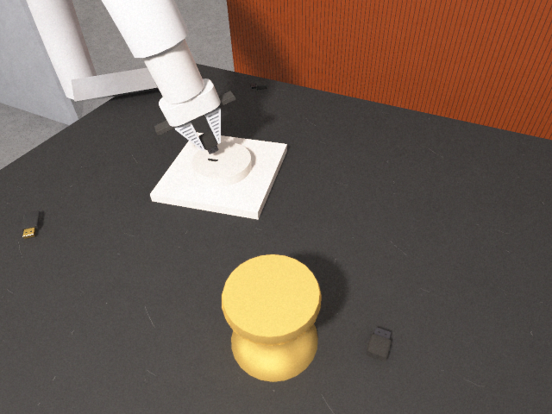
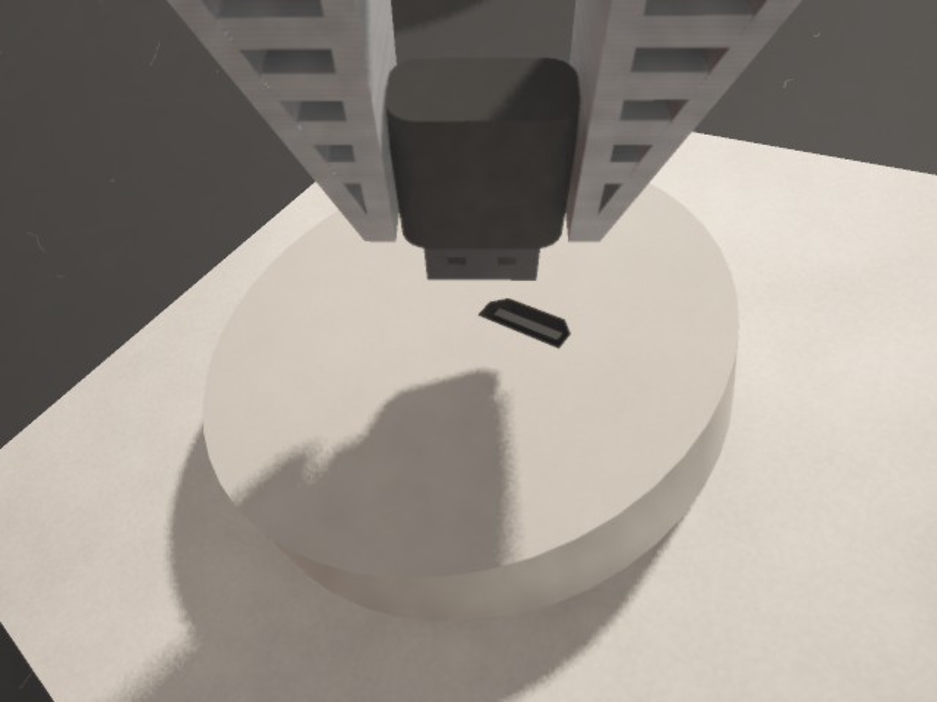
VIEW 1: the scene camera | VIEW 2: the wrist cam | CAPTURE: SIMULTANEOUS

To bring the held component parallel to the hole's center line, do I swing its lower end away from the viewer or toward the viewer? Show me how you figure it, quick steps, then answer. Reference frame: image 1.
If it were straight, the held component would be seen about 55° from end-on
It's seen about 64° from end-on
Its top leans 64 - 55 = 9° away from the viewer, so its lower end points toward the viewer
Answer: away
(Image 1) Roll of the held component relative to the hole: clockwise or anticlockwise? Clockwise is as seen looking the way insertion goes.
anticlockwise
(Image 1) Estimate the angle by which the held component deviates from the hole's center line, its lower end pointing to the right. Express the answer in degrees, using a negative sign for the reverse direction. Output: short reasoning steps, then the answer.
Lower end at (214, 151)
20 mm back along its center line: (207, 139)
If it were straight, that would be at (211, 139)
The difference has a component of 3.9 px to the left
At about 0.78 px/mm, that's 3.9 / 0.78 = 5.0 mm
Its top leans asin(5.0 / 20) = 14° that way, so its lower end points to the right
Answer: 14
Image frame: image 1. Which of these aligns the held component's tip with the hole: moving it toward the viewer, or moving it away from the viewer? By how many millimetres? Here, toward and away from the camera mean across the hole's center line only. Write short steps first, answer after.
Image 1: lower end at (214, 151), hole at (212, 160)
Image 2: lower end at (481, 267), hole at (526, 319)
Let g be the gap along the axis, d the offset away from image 1's camera, and s the offset to the right in image 1
s ≈ 3.6 mm
In image 1 it looks 10.3 mm out along the axis: 0.8 g + 0.59 d = 10.3
In image 2 it looks 8.1 mm out along the axis: 0.69 g - 0.69 d + 0.23 s = 8.1
Solving: g = 11.9 mm, d = 1.3 mm
Answer: toward, 1.3 mm
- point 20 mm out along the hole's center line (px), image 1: (210, 147)
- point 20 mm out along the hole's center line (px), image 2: (497, 209)
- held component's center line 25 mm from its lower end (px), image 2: (482, 111)
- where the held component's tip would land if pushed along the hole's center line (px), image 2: (500, 327)
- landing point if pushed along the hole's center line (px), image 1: (215, 159)
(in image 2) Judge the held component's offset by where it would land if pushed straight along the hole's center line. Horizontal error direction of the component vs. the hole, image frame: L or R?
L
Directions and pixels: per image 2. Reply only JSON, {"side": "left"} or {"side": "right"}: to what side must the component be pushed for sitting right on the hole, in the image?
{"side": "right"}
